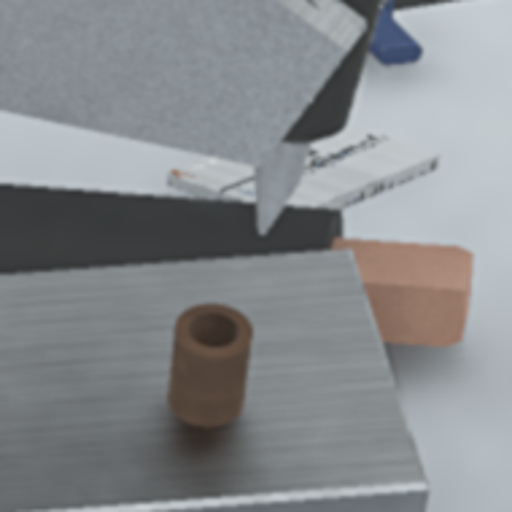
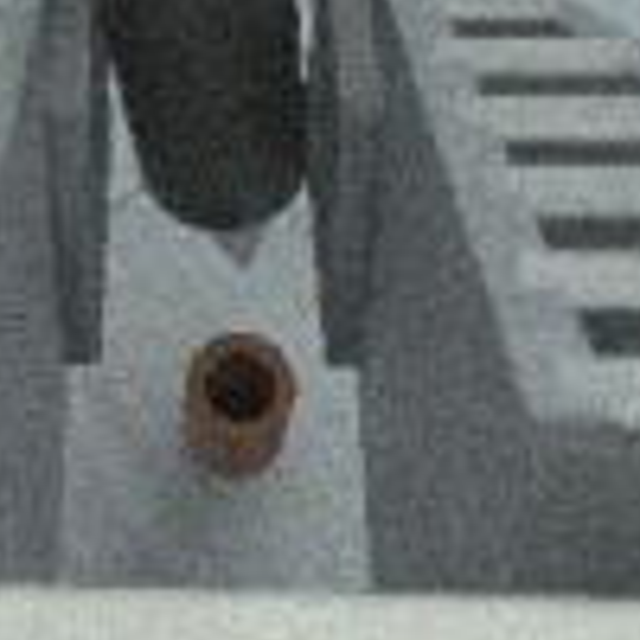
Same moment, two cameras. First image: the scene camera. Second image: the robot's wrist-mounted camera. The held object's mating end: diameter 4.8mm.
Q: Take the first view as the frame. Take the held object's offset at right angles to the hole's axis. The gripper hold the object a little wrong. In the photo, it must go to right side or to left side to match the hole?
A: Left side
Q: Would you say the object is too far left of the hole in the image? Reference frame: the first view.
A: No
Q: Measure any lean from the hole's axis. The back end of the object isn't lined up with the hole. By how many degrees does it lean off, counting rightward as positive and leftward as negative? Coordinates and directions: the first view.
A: +6.7°
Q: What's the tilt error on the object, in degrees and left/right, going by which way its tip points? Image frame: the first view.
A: 6.7° left
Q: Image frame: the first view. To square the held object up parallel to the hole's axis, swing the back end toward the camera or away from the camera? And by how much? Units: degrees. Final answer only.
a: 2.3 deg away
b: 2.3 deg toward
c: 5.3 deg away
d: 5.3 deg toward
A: d
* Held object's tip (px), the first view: (261, 232)
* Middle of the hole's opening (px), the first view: (213, 330)
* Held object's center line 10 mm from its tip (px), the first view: (284, 152)
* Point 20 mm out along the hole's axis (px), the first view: (230, 184)
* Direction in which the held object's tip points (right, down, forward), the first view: [-0.12, 0.73, 0.68]
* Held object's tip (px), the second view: (243, 264)
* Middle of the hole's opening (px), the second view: (240, 386)
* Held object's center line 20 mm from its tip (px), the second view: (216, 112)
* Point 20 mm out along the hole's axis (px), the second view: (256, 292)
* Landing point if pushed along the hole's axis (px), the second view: (233, 337)
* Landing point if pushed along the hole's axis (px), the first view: (247, 339)
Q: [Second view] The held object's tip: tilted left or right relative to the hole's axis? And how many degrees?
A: Right, 7.9 deg
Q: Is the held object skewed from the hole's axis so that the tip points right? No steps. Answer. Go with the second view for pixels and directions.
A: Yes
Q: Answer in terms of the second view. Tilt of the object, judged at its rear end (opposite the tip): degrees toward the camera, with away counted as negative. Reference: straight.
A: -3.1°
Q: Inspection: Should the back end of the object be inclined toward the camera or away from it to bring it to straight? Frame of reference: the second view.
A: The back end should be inclined 3.1° toward the camera.
